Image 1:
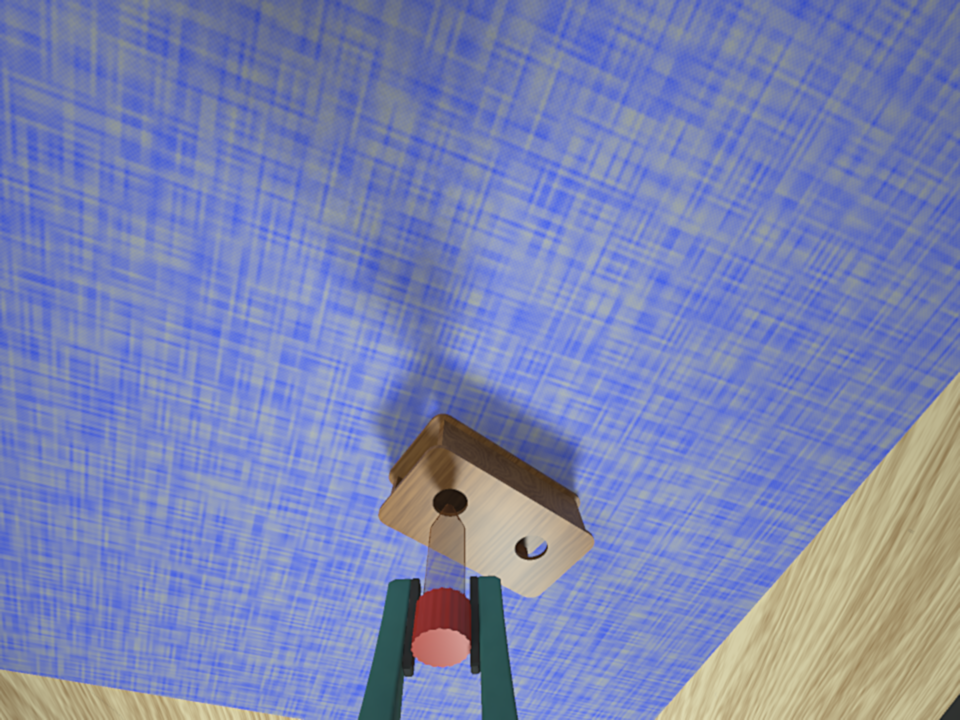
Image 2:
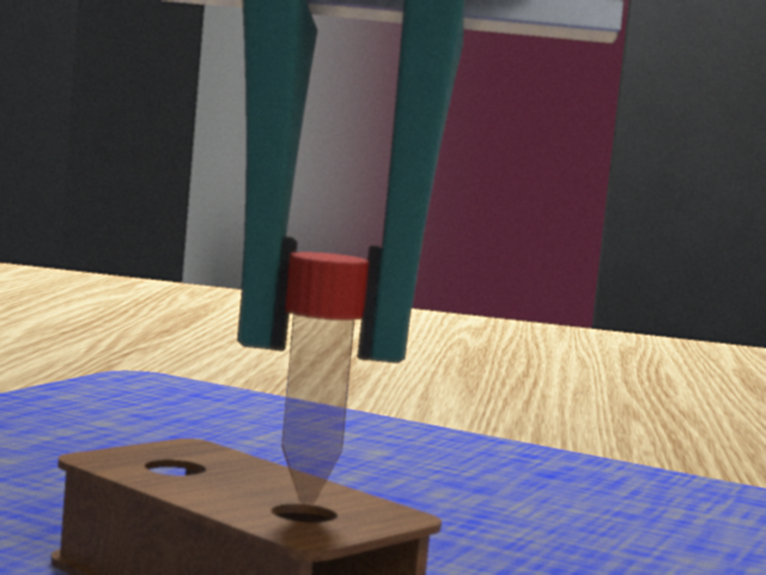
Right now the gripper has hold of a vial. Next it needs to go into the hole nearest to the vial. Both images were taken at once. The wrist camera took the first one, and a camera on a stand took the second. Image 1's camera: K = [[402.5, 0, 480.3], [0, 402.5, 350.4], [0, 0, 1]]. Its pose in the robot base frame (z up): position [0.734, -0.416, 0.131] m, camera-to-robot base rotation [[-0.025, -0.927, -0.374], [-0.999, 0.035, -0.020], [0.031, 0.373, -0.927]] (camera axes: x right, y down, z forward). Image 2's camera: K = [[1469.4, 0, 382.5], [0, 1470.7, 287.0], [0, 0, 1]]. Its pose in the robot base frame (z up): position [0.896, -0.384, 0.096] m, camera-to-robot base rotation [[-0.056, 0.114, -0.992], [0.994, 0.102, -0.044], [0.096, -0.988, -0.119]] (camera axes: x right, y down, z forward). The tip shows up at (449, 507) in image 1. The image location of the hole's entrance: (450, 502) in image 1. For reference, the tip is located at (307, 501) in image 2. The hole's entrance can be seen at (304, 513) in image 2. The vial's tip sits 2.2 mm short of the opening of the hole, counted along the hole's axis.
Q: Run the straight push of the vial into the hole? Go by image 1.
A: Yes. It's lined up and straight, so push it straight in.
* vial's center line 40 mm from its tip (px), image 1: (442, 626)
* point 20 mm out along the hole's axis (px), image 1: (447, 551)
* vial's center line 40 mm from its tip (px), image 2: (326, 286)
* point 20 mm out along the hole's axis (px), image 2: (314, 406)
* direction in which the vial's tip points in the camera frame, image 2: [-0.10, 0.99, 0.12]
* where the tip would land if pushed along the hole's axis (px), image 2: (305, 513)
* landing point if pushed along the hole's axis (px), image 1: (449, 502)
